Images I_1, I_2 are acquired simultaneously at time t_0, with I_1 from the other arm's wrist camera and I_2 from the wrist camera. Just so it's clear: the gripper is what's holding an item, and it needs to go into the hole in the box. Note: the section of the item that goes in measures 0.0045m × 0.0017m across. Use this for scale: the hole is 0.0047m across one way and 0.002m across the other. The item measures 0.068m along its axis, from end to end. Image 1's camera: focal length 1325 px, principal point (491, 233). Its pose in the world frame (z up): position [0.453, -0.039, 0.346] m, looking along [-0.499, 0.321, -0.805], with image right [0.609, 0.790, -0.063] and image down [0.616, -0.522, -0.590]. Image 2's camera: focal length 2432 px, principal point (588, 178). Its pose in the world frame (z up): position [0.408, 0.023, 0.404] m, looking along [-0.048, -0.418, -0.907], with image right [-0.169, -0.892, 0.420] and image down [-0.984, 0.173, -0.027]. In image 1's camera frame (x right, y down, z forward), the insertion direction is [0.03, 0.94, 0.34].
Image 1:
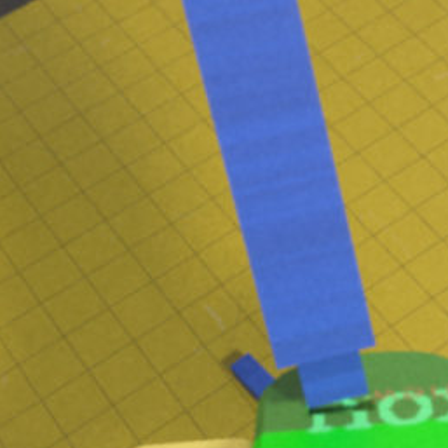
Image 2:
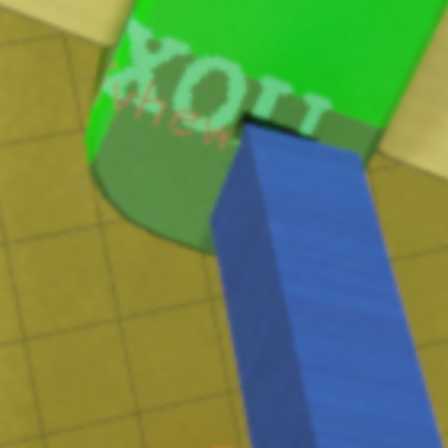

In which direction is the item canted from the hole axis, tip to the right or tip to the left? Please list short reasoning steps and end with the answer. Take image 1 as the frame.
Tip at (337, 396)
20 mm back along its center line: (274, 135)
If it were straight, that would be at (316, 131)
The difference has a component of 42.3 px to the left
At about 14.9 px/mm, that's 42.3 / 14.9 = 2.8 mm
Its tail end leans asin(2.8 / 20) = 8° that way, so its tip points to the right
Answer: right

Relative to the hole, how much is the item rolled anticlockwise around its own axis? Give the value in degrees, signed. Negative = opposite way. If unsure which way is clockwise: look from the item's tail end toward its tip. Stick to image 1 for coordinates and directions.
4

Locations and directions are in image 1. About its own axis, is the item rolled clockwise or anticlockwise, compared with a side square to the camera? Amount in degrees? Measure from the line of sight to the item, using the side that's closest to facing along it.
2° clockwise
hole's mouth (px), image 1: (339, 405)
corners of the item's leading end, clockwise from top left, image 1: (307, 398), (366, 383), (368, 393), (308, 408)
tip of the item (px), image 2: (275, 146)
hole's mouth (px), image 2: (273, 140)
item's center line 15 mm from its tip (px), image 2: (306, 282)
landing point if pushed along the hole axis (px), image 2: (275, 140)
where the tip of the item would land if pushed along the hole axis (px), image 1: (338, 405)

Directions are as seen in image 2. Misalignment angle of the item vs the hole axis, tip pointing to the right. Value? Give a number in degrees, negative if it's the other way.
-7

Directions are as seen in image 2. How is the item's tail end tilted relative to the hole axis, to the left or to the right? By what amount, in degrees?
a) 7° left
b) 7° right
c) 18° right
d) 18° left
b
